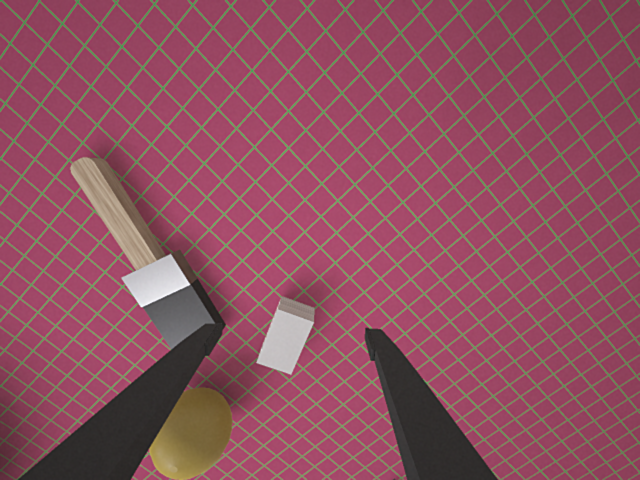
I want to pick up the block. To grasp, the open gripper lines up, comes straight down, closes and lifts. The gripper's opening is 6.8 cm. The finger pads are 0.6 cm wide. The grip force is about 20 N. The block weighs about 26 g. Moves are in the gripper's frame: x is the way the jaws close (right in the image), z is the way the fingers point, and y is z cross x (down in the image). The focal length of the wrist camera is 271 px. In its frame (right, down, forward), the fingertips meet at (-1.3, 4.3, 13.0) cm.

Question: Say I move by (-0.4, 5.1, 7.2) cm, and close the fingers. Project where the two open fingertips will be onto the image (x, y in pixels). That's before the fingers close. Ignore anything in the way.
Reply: (253, 334) and (340, 337)

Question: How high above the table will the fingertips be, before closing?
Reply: 1.1 cm

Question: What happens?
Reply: It's held firmly, and lifts cleanly.
